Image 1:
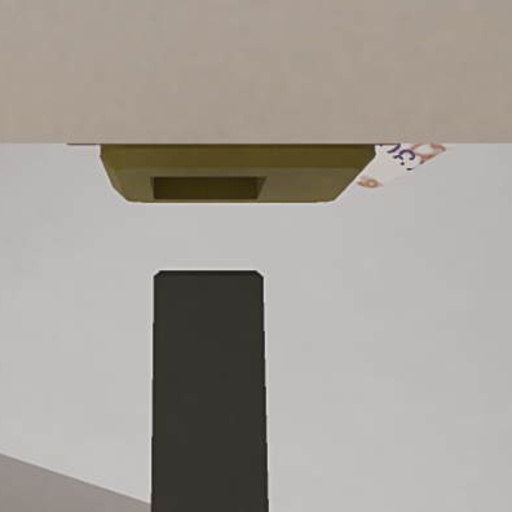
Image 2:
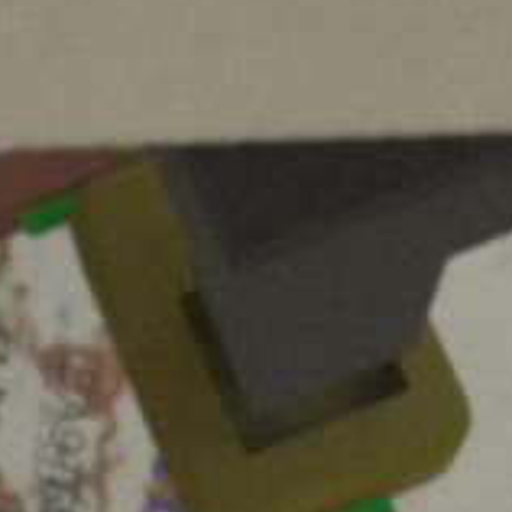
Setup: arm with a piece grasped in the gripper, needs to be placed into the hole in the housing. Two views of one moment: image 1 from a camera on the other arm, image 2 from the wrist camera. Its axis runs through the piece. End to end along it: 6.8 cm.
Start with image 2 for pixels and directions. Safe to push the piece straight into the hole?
Yes. It's lined up and straight, so guide it straight in.
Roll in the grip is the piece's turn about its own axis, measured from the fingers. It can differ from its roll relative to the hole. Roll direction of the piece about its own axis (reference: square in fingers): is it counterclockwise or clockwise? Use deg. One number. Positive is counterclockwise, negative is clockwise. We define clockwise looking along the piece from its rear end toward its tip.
21
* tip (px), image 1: x=207, y=274
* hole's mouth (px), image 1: x=206, y=188
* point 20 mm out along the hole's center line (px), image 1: x=207, y=304
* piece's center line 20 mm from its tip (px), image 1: x=207, y=397
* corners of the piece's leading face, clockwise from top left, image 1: x=160, y=269, x=255, y=270, x=248, y=279, x=163, y=279
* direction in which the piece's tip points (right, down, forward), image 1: [0.00, -0.97, 0.25]
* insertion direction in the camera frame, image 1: [0.00, -0.97, 0.25]
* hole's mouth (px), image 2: x=292, y=342
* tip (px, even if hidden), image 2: x=300, y=306
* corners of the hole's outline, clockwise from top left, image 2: x=176, y=296, x=338, y=230, x=411, y=389, x=245, y=458
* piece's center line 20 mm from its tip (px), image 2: x=306, y=249
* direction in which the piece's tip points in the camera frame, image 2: [0.04, 0.31, 0.95]
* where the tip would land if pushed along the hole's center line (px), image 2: x=296, y=341
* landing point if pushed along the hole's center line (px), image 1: x=206, y=189
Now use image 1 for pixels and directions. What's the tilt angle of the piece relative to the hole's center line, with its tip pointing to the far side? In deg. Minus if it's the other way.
0
